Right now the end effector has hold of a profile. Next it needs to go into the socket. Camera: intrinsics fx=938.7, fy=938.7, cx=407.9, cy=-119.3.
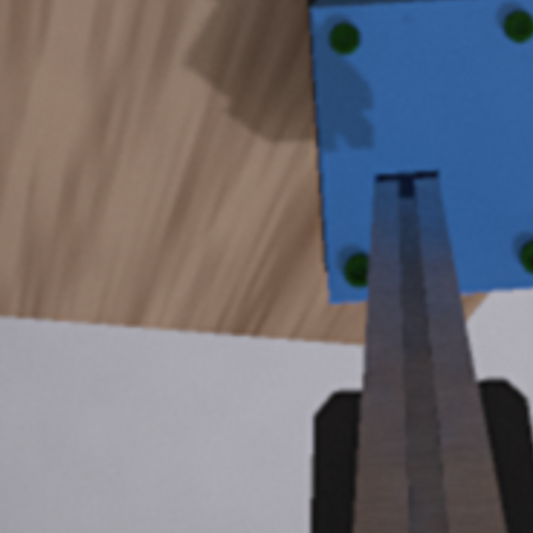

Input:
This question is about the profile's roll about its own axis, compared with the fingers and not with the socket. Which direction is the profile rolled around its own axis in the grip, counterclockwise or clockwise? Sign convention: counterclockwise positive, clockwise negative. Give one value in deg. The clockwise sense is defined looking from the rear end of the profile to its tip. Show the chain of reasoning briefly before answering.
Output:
Across its tip, its midline runs from (375, 215) to (440, 210)
Square in the fingers, that would run from (375, 215) to (440, 210)
So it's rolled about 0°
Answer: 0
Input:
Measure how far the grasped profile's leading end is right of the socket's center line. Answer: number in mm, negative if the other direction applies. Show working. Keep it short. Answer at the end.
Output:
Tip at (408, 212), socket at (408, 205)
Gap along the axis ≈ 11.7 mm
Pushed straight in, it lands at (406, 190)
Its miss has a component of 0.8 px left
Scale that way ≈ 5.99 px/mm
Offset = 0.8 / 5.99 = 0.1 mm
Answer: -0.1
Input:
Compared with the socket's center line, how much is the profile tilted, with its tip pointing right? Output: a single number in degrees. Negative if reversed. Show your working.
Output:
Tip at (408, 212)
50 mm back along its center line: (418, 365)
If it were straight, that would be at (418, 365)
The difference has a component of 0.0 px right
At about 9.86 px/mm, that's 0.0 / 9.86 = 0.0 mm
Its rear end leans asin(0.0 / 50) = 0° that way
Answer: 0
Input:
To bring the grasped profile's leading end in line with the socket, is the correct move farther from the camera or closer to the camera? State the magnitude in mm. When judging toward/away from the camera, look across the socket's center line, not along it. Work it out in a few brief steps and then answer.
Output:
Tip at (408, 212), socket at (408, 205)
Gap along the axis ≈ 11.7 mm
Pushed straight in, it lands at (406, 190)
Its miss has a component of 14.5 px closer to the camera
Scale that way ≈ 6.06 px/mm
Offset = 14.5 / 6.06 = 2.4 mm
Answer: farther, 2.4 mm
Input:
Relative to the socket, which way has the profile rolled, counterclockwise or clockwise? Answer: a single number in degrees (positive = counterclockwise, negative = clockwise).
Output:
0
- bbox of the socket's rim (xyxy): [373, 169, 443, 240]
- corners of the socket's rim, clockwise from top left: (373, 174), (438, 169), (443, 235), (378, 240)
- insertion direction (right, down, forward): [-0.02, 0.04, 1.00]
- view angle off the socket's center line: 17 degrees
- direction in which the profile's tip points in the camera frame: [-0.02, 0.04, 1.00]
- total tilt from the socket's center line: 0 degrees
